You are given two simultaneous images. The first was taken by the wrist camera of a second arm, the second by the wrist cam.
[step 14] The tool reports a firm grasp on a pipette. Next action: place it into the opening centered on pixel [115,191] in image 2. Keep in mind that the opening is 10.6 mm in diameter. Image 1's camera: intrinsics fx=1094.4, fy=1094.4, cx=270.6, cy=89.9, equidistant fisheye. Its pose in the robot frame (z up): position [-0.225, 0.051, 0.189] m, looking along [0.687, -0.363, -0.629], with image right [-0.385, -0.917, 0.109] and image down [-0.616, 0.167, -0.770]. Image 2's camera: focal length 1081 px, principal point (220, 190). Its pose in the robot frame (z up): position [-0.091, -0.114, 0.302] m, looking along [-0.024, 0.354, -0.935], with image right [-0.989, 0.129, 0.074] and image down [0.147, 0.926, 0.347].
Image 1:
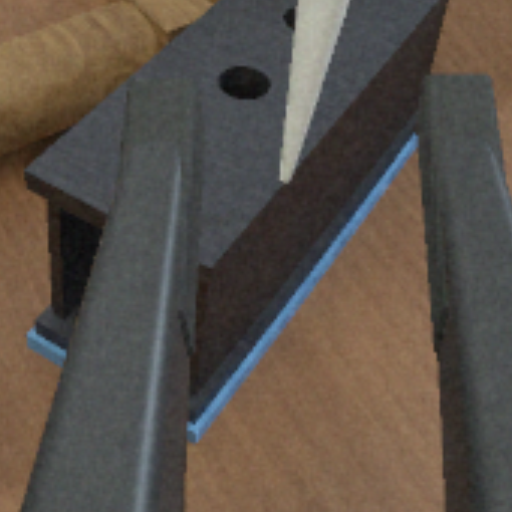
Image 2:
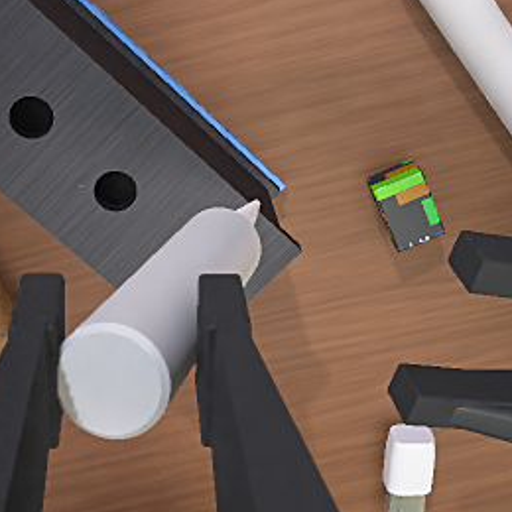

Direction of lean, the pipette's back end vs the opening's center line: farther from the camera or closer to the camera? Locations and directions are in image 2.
closer

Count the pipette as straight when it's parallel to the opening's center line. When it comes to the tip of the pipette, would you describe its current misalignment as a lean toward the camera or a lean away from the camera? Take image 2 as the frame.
Away

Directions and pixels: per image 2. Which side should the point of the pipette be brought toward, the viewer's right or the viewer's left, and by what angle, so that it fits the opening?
The viewer's left, 14°

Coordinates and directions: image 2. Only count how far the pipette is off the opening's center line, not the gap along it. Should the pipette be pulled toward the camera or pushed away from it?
pulled

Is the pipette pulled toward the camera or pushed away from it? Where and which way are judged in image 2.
pushed

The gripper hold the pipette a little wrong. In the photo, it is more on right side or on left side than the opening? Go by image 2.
Right side

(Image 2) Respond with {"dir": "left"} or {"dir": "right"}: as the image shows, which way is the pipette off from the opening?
{"dir": "right"}
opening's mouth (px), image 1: (244, 82)
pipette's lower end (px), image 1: (284, 179)
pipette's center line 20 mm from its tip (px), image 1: (307, 72)
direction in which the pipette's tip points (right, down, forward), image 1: [-0.19, 0.91, 0.36]
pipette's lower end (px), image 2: (256, 204)
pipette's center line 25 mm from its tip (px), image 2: (237, 226)
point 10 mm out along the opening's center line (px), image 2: (114, 206)
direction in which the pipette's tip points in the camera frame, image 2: [0.20, -0.19, 0.96]
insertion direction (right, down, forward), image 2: [-0.07, -0.35, 0.94]
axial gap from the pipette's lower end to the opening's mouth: 6 mm
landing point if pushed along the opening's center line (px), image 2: (253, 195)
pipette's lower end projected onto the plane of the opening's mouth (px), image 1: (280, 204)

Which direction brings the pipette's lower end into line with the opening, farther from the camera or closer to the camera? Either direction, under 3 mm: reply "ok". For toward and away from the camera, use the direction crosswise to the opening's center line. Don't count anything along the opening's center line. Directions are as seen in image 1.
farther

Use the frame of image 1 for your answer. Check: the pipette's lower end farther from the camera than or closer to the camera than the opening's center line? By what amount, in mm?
33 mm closer

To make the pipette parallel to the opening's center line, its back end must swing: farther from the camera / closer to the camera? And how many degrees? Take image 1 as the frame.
18° closer

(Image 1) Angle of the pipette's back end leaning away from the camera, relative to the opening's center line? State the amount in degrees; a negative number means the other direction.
18

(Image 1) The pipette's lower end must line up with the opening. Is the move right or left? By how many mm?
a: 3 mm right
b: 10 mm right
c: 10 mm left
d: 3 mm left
c

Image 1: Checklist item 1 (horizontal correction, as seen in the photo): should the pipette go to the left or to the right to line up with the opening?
Left
